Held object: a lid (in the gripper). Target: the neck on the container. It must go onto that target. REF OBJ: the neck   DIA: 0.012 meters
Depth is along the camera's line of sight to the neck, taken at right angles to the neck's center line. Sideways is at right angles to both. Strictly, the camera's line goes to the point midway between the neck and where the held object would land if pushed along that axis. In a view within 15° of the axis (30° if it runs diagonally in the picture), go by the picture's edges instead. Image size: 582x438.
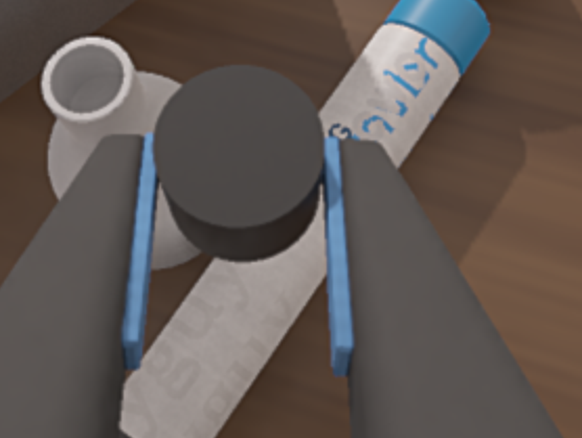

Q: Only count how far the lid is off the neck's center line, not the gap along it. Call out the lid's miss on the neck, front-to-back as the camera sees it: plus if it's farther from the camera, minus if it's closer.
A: -25 mm
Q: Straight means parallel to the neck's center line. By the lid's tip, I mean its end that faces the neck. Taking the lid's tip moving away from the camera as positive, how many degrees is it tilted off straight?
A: 2°
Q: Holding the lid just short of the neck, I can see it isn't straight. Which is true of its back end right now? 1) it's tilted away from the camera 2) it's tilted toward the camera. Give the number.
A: 2
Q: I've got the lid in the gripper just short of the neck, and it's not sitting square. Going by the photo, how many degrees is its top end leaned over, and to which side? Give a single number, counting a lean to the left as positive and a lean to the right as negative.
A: -4°
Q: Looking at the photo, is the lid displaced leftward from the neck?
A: No
